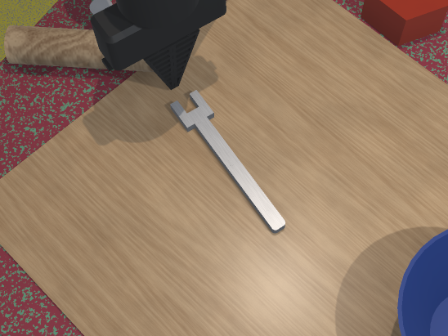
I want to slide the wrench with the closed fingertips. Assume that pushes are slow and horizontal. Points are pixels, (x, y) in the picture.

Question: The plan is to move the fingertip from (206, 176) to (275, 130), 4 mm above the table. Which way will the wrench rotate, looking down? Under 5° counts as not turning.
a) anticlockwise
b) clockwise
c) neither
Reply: a
